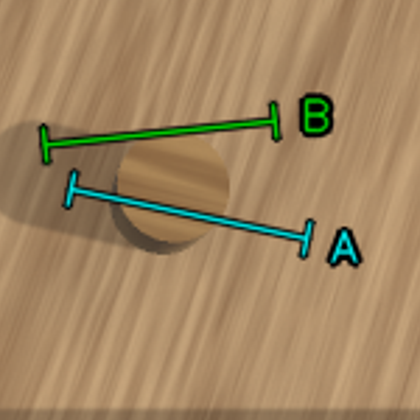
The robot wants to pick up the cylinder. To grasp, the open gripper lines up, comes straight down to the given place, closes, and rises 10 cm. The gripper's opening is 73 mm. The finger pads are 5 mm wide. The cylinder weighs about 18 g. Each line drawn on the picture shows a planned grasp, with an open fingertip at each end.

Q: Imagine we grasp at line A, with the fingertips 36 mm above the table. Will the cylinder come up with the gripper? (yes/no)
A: no
